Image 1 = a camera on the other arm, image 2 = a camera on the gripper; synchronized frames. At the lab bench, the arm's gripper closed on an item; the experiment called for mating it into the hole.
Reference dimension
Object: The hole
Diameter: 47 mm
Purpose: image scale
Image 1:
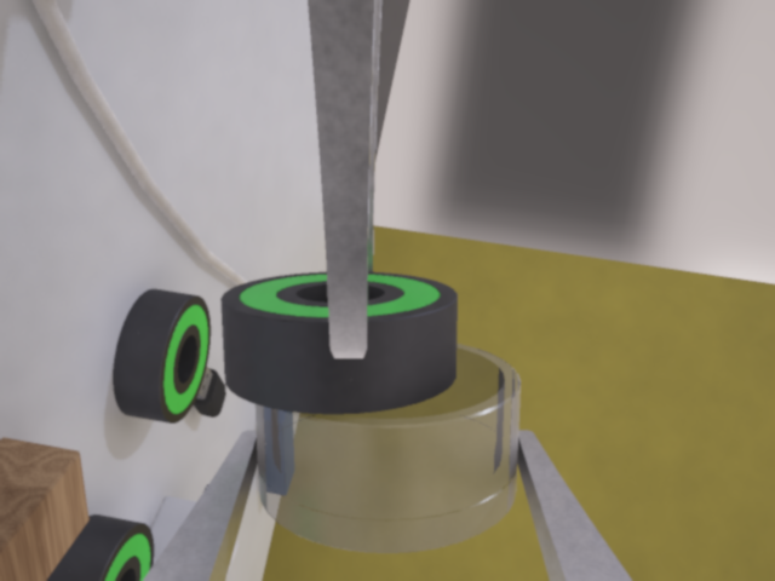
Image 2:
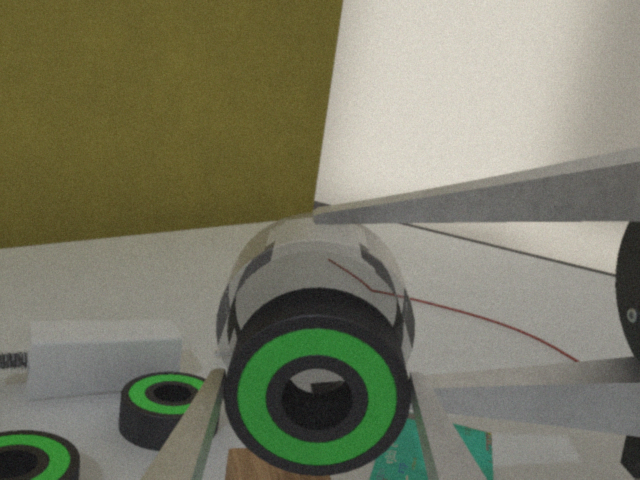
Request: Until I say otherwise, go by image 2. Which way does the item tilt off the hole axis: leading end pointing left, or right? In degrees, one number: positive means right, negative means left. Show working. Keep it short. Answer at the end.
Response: Leading end at [318, 365]
10 mm back along its center line: [317, 386]
If it were straight, that would be at [317, 386]
The difference has a component of 0.4 px left
At about 3.93 px/mm, that's 0.4 / 3.93 = 0.1 mm
Its rear end leans asin(0.1 / 10) = 1° that way, so its leading end points right
So: +1
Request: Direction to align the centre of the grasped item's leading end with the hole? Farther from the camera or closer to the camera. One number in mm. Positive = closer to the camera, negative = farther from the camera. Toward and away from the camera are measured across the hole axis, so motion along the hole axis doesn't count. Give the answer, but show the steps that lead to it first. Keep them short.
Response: Image 2: leading end at [318, 365], hole at [315, 333]
Image 1: leading end at [341, 371], hole at [387, 373]
Let g be the gap along the axis, d the offset away from image 2's camera, and s the offset to the right in image 2
s ≈ 1.0 mm
In image 2 it looks 8.5 mm out along the axis: 0.47 g + 0.88 d - 0.01 s = 8.5
In image 1 it looks 0.3 mm out along the axis: 0.94 g - 0.33 s = 0.3
Solving: g = 0.7 mm, d = 9.3 mm
So: +9.3
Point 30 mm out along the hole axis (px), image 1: [387, 225]
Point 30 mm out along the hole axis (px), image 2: [313, 398]
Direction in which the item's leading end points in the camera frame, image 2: [0.02, -0.33, 0.94]
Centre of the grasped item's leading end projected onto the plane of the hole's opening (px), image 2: [318, 364]
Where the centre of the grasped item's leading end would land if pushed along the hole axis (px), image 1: [341, 374]
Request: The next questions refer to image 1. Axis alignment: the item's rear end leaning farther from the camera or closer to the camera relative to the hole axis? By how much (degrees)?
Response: 1° farther
